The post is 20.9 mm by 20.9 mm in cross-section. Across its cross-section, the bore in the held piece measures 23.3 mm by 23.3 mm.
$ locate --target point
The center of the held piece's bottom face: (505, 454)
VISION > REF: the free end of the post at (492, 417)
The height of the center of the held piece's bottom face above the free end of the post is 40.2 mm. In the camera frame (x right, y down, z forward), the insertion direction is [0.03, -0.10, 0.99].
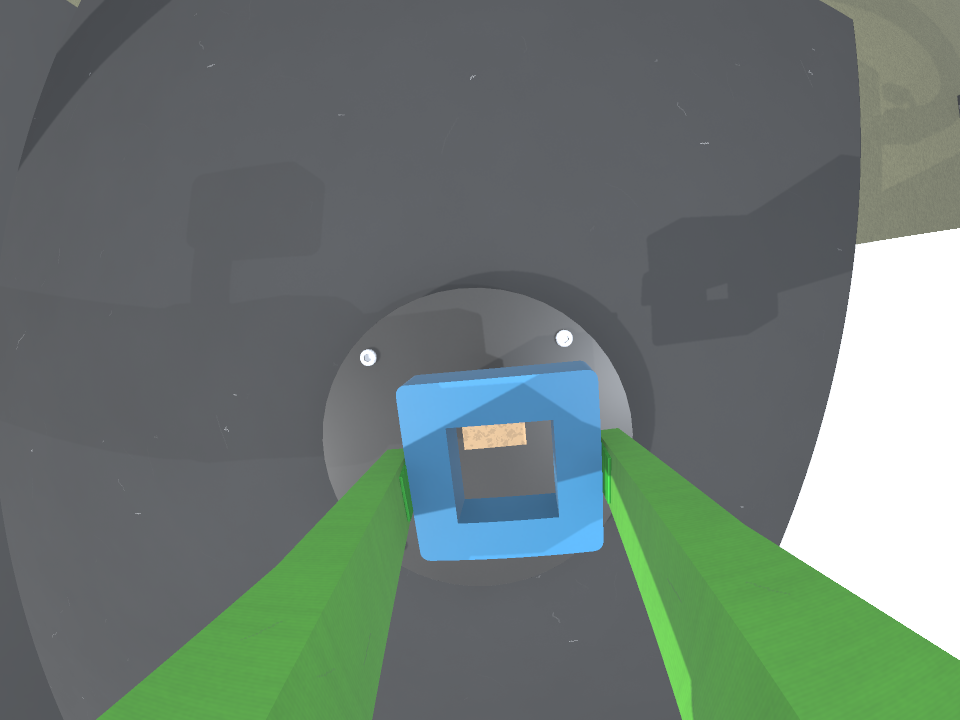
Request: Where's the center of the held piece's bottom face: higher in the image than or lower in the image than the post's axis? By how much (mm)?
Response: Lower, 1 mm
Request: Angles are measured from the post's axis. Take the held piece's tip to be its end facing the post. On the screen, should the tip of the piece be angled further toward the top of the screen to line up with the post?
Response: No
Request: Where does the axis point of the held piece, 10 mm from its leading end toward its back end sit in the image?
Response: (504, 468)
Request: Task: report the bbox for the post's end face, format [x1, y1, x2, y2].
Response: [457, 382, 526, 449]
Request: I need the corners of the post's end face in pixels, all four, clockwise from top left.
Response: (457, 388), (521, 382), (526, 444), (464, 449)
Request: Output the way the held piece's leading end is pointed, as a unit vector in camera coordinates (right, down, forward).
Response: [0.09, -0.14, 0.99]
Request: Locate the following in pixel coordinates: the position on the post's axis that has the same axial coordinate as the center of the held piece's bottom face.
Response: (491, 451)
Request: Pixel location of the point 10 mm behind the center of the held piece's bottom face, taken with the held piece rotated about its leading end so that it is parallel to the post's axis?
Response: (506, 466)
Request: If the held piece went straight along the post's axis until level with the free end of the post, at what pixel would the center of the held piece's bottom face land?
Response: (503, 418)
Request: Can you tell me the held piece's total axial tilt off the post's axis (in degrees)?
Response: 3.9°
